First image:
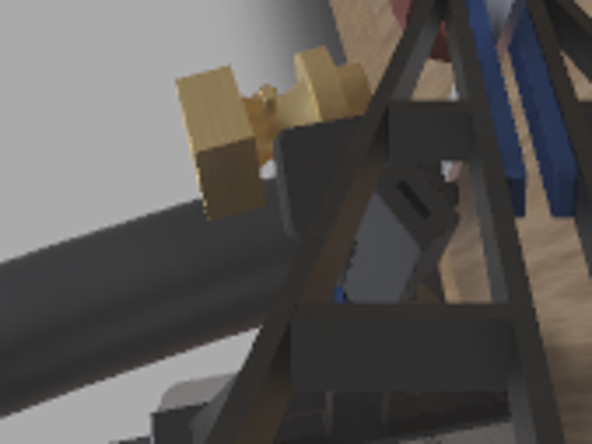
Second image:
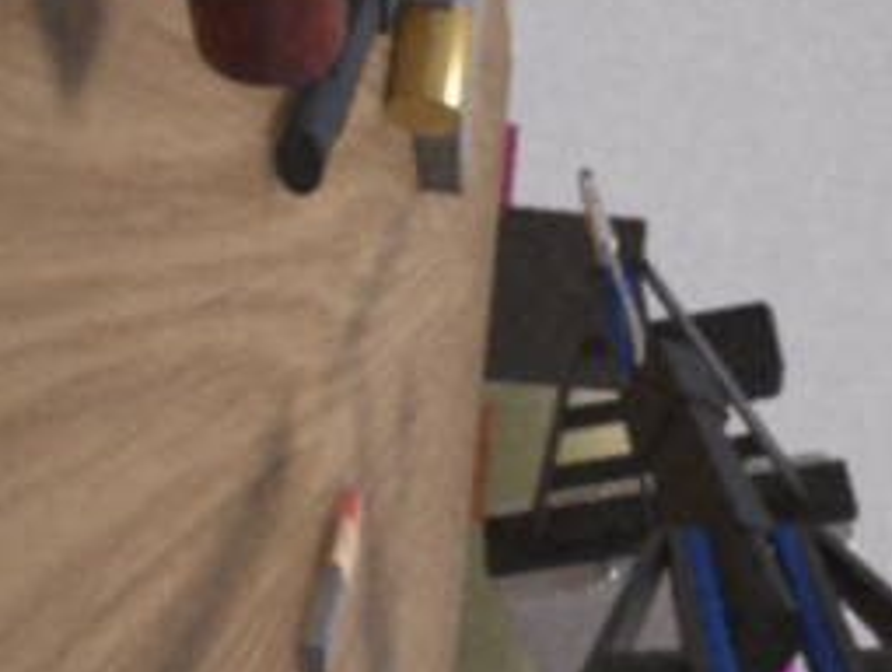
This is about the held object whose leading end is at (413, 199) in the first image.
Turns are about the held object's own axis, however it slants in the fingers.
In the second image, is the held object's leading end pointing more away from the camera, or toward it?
away

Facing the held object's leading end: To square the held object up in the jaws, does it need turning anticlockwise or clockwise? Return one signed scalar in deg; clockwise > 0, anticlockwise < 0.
29
